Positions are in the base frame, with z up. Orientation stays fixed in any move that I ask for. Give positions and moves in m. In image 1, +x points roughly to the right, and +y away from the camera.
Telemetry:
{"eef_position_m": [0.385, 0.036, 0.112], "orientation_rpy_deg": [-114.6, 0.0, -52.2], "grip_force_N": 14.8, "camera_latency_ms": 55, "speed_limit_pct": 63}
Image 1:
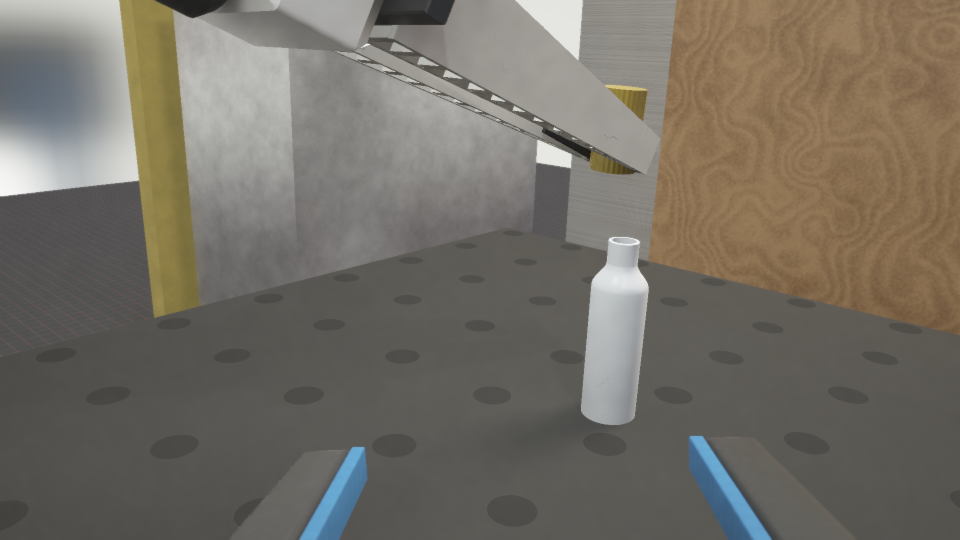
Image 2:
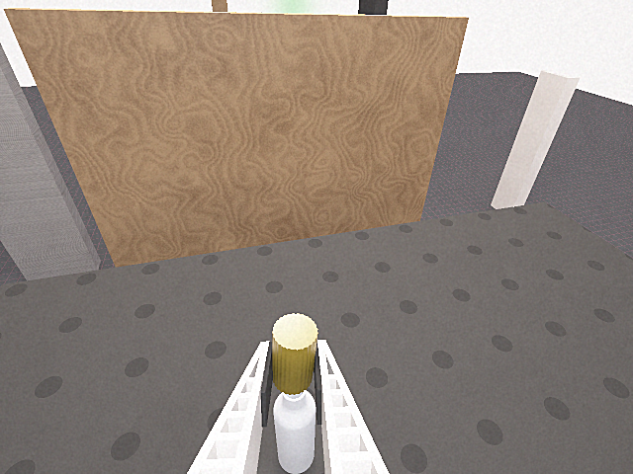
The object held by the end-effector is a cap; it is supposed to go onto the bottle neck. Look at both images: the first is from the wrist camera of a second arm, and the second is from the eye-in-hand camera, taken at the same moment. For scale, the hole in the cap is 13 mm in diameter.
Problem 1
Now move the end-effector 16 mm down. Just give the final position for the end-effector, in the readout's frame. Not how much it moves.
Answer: [0.385, 0.036, 0.096]
